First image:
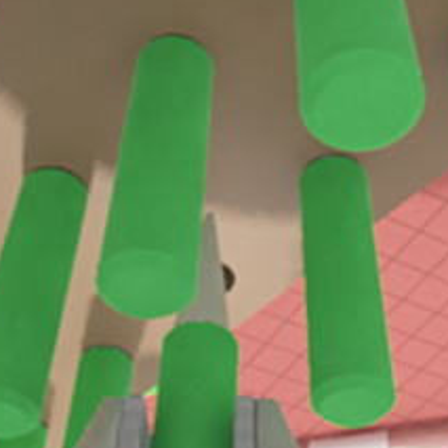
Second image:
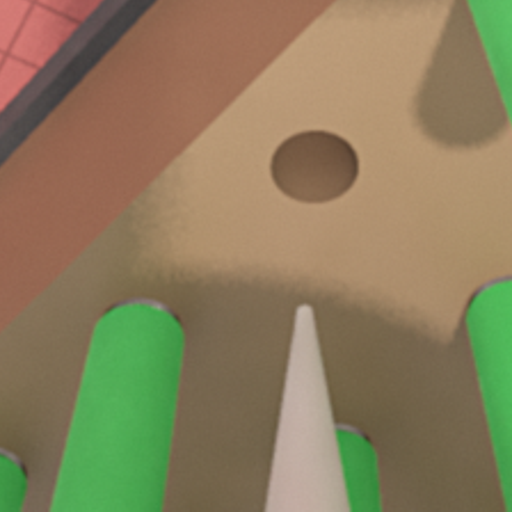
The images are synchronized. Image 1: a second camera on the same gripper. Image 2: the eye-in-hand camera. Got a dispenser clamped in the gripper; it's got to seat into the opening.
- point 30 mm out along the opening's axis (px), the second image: [325, 485]
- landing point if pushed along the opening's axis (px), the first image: [210, 204]
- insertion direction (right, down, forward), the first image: [0.00, -0.70, 0.72]
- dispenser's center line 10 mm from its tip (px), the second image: [305, 405]
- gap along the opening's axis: 2.4 mm
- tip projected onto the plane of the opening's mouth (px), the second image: [304, 291]
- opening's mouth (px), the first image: [207, 278]
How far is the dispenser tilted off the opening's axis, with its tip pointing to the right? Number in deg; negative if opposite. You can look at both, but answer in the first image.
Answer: 0
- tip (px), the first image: [209, 215]
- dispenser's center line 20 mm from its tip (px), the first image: [201, 330]
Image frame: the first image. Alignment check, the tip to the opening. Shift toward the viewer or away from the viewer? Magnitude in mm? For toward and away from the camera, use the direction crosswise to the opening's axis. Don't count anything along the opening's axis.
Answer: away, 15.1 mm
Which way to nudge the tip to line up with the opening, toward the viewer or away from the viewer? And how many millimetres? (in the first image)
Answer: away, 15.1 mm
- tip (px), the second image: [304, 311]
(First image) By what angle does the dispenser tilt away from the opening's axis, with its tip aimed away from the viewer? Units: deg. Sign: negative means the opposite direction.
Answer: 0
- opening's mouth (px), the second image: [314, 167]
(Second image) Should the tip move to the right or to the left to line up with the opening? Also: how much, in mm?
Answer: right, 1.3 mm
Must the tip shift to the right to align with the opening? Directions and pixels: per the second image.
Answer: yes
